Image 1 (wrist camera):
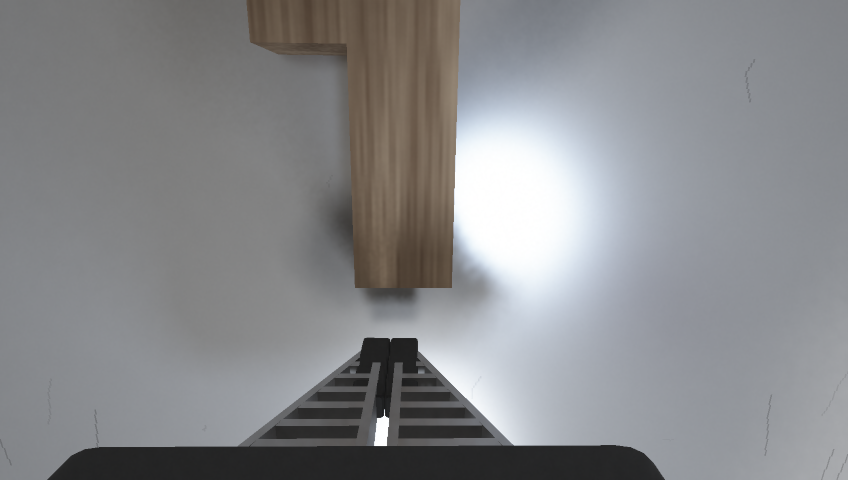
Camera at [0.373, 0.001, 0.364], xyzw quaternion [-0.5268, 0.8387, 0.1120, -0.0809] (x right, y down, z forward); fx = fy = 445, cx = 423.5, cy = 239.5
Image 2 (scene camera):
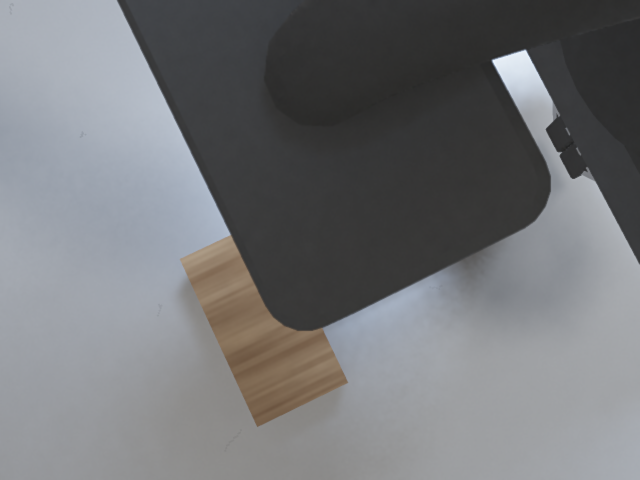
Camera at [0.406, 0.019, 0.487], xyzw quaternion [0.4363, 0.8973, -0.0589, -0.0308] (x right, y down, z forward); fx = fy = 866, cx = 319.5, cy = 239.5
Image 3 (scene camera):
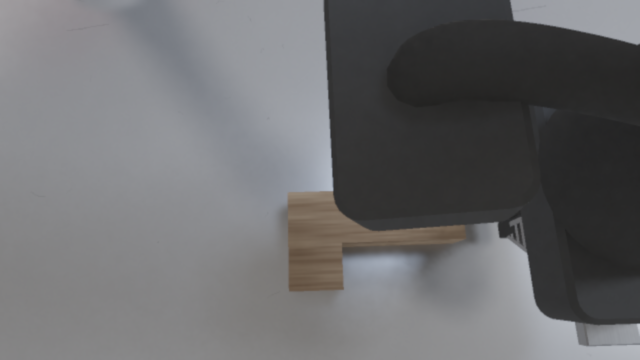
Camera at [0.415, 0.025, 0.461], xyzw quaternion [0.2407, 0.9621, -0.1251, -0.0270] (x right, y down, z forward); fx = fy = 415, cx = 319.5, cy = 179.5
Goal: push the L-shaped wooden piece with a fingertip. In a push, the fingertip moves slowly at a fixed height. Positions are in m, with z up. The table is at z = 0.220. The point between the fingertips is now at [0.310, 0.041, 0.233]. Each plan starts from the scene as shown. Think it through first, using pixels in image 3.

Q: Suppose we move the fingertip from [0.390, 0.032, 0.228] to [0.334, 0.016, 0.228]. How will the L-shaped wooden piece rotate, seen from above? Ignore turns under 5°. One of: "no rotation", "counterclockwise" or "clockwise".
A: Center of mass: [361, 228]
Path: [368, 277] to [440, 204]
Looking along the push, its line passes 0.021 m right of the center of mass.
Pushing on the right turns it counterclockwise.
Answer: counterclockwise

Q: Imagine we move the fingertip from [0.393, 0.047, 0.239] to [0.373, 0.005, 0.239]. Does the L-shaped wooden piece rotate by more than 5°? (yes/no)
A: Center of mass: [361, 228]
Path: [380, 306] to [374, 217]
Looking along the push, its line passes 0.007 m right of the center of mass.
Pushing on the right turns it counterclockwise.
Answer: yes

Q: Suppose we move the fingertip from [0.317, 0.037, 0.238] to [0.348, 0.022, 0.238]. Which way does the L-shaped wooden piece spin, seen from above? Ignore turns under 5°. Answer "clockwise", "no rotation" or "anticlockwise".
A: Center of mass: [361, 228]
Path: [493, 221] to [429, 223]
Looking along the push, its line passes 0.001 m right of the center of mass.
That leaves almost no lever to turn it.
Answer: no rotation

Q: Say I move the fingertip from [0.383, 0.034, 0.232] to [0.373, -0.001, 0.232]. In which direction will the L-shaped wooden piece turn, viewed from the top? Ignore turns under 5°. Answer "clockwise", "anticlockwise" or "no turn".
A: Center of mass: [361, 228]
Path: [382, 274] to [366, 209]
Looking along the push, its line passes 0.005 m right of the center of mass.
Pushing on the right turns it counterclockwise.
Answer: anticlockwise

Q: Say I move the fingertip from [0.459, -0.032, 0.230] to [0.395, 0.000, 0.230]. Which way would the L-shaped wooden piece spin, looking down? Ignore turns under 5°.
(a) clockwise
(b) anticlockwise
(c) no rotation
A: Center of mass: [361, 228]
Path: [205, 234] to [333, 230]
The line of the push goes through the center of mass.
That leaves almost no lever to turn it.
Answer: c
